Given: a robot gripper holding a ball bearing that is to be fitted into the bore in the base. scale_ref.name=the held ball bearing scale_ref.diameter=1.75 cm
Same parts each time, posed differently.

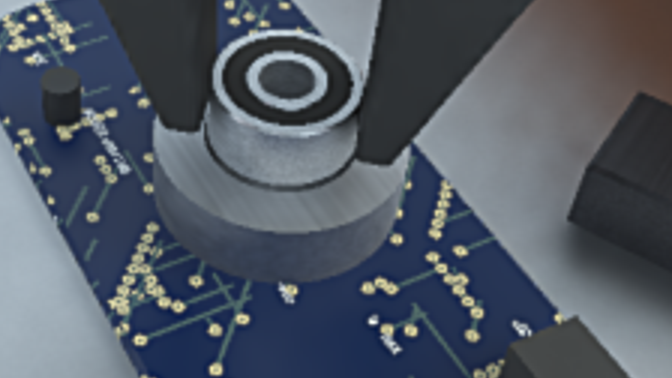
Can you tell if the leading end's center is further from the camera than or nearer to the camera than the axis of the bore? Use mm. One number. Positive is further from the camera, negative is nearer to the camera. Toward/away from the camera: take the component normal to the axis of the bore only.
0
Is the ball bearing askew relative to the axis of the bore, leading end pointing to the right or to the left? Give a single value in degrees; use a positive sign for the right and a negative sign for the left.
0
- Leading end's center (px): [281, 129]

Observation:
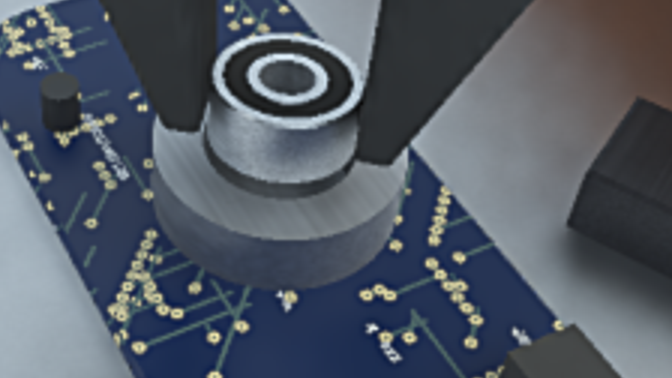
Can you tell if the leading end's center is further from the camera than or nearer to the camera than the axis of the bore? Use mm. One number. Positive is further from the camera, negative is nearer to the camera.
0
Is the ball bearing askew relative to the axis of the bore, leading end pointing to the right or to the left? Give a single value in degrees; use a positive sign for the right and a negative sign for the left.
0
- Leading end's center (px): [281, 132]

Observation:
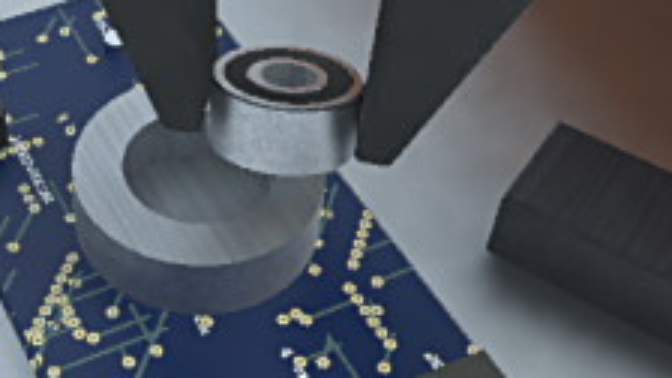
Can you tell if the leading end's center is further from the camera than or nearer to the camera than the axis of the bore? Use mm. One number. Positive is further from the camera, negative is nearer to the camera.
2
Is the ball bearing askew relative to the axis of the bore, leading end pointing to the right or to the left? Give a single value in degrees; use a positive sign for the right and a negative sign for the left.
0
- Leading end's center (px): [281, 138]

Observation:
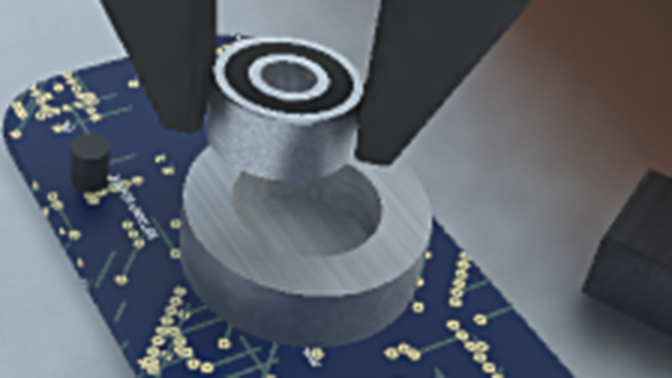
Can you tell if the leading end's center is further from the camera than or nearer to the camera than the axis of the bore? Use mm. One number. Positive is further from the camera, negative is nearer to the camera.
0
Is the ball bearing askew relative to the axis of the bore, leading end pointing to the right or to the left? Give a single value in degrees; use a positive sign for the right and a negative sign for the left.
-1
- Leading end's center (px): [279, 134]

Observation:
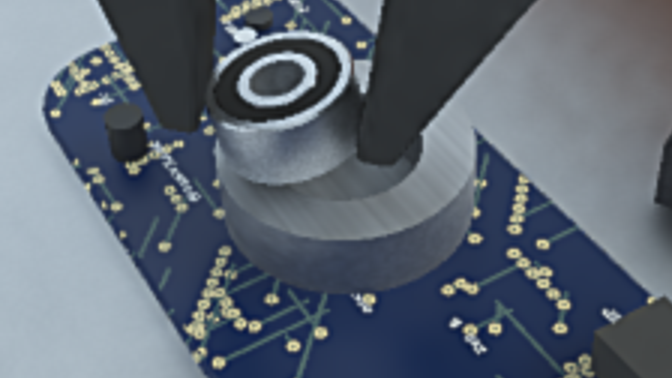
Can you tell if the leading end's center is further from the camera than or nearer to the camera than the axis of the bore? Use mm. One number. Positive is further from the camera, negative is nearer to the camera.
1
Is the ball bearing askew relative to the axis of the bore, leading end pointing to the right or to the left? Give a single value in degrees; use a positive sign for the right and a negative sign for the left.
9
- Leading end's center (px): [293, 131]

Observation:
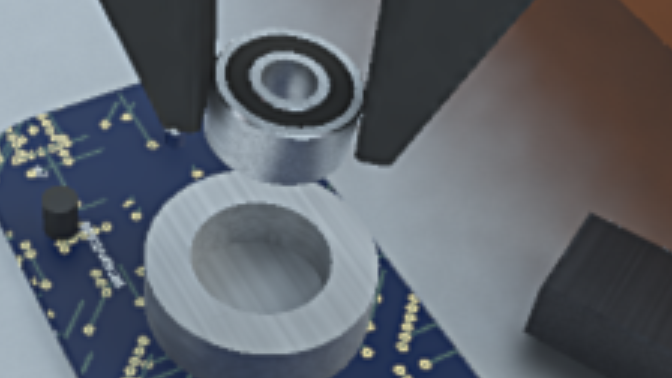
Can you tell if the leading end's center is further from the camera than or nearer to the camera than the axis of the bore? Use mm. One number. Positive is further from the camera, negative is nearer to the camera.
2
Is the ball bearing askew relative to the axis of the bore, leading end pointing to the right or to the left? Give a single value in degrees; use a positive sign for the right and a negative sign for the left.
-6
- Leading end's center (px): [276, 128]

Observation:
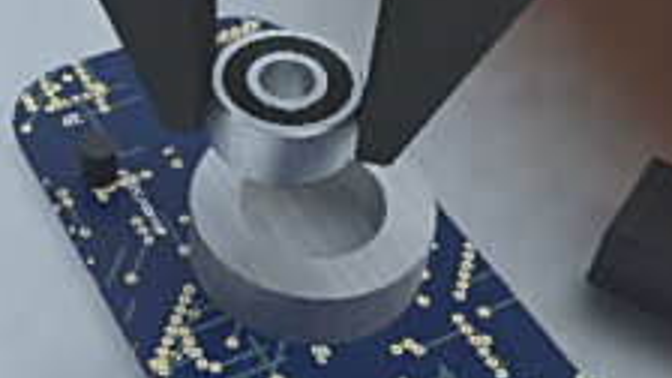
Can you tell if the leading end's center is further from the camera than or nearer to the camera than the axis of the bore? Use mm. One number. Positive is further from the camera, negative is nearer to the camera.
0
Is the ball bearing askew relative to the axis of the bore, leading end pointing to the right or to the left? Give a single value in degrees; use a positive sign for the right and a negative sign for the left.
0
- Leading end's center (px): [281, 129]
